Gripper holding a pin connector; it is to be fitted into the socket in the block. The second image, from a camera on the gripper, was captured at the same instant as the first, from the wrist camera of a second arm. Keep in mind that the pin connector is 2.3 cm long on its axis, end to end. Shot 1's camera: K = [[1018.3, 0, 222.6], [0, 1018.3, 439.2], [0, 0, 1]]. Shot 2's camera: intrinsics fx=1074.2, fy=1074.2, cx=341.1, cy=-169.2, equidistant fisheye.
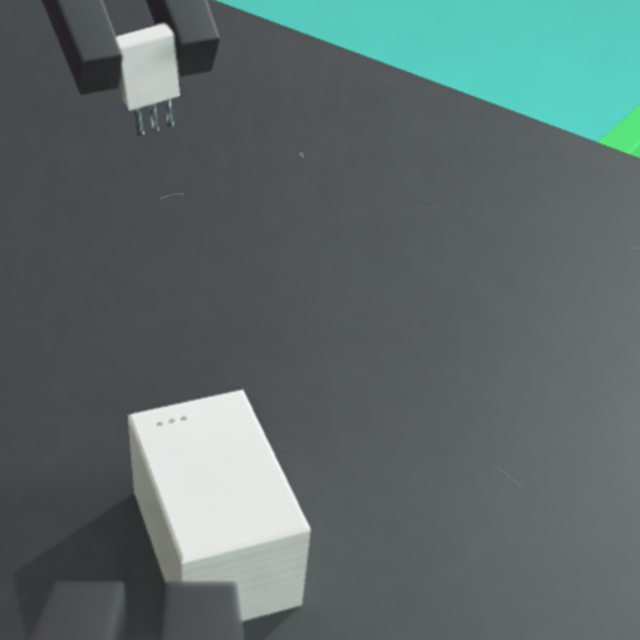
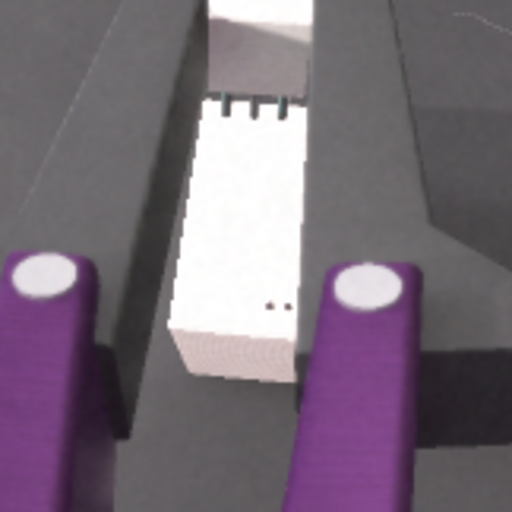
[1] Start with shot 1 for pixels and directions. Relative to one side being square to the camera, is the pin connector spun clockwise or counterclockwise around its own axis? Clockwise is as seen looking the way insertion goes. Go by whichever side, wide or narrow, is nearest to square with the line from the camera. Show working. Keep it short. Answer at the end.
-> Across its bottom, its midline runs from [137, 134] to [172, 124]
Square to the camera, that would run from [136, 131] to [173, 127]
So it's rolled about 15° counterclockwise
Final answer: Counterclockwise
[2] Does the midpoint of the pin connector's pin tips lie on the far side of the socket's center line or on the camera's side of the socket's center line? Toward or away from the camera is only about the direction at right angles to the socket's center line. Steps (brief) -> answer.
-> Shot 1: bottom at [155, 129], socket at [171, 420]
Shot 2: bottom at [253, 115], socket at [288, 307]
Let g be the gap along the axis, d the offset away from shot 1's camera, and s the offset to the right in shot 1
s ≈ -0.9 mm
In shot 1 it looks 64.4 mm out along the axis: 0.7 g + 0.71 d = 64.4
In shot 2 it looks 24.7 mm out along the axis: 0.34 g - 0.84 d + 0.42 s = 24.7
Solving: g = 86.7 mm, d = 5.2 mm
Final answer: Far side
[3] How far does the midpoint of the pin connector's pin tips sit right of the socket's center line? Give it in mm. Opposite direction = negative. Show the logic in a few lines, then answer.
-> Bottom at [155, 129], socket at [171, 420]
Gap along the axis ≈ 87.0 mm
Pushed straight in, it lands at [167, 408]
Its miss has a component of 3.2 px left
Scale that way ≈ 3.56 px/mm
Offset = 3.2 / 3.56 = 0.9 mm
Final answer: -0.9
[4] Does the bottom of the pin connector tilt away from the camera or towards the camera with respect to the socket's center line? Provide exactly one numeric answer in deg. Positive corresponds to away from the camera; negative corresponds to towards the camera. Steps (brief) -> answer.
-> If it were straight, the pin connector would be seen about 60° from end-on
It's seen about 55° from end-on
Its back end leans 60 - 55 = 5° towards the camera, so its bottom points away from the camera
Final answer: +5
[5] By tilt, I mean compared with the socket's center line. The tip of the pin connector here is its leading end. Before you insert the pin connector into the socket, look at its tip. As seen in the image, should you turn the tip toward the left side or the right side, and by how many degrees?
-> The left side, 4 degrees
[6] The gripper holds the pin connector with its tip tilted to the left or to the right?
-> The tip is tilted to the right.
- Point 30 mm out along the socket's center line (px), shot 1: [167, 339]
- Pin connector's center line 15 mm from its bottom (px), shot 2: [259, 45]
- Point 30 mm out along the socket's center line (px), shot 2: [281, 250]
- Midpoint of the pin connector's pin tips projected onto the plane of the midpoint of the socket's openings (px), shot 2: [284, 330]
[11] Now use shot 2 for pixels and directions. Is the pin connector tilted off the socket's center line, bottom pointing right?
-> No
